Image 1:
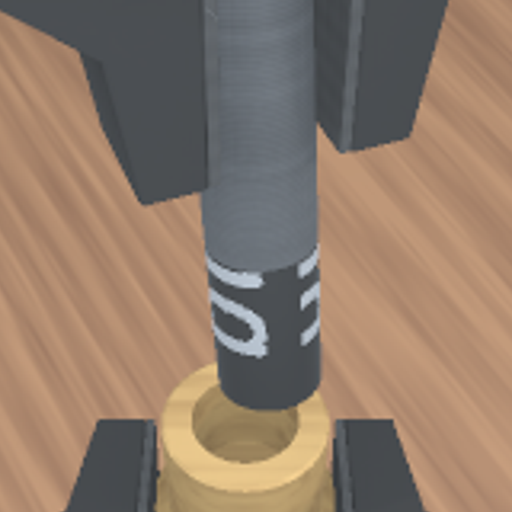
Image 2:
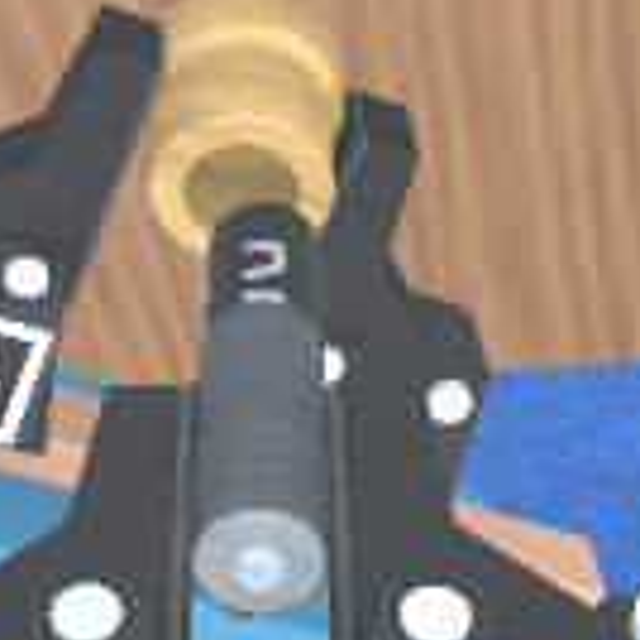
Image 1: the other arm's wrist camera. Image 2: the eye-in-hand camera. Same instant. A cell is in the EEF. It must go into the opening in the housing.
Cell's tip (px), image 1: [269, 378]
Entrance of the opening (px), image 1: [245, 419]
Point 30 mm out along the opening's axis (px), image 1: [245, 207]
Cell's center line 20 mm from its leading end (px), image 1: [259, 215]
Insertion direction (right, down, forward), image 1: [0.00, 0.67, 0.74]
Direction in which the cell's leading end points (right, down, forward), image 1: [0.06, 0.76, 0.65]
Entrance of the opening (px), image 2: [241, 193]
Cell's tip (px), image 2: [264, 248]
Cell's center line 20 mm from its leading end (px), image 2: [262, 370]
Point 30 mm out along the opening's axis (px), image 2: [237, 412]
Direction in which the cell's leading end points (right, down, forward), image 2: [0.03, -0.52, 0.85]
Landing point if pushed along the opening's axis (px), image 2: [264, 202]
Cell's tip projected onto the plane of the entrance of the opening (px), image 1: [268, 420]
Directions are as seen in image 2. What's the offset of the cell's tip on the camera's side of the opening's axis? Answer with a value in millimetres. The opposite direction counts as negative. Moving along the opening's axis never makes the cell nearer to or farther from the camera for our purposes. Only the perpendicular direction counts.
-1.1
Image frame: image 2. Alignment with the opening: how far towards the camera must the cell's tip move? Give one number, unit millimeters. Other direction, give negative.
+1.1
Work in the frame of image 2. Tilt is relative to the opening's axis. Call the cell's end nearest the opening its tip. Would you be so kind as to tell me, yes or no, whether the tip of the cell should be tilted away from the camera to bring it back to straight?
No
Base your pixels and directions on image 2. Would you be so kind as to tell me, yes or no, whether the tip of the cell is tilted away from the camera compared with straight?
Yes
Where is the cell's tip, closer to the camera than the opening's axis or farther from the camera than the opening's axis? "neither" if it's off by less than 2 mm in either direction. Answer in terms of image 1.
neither
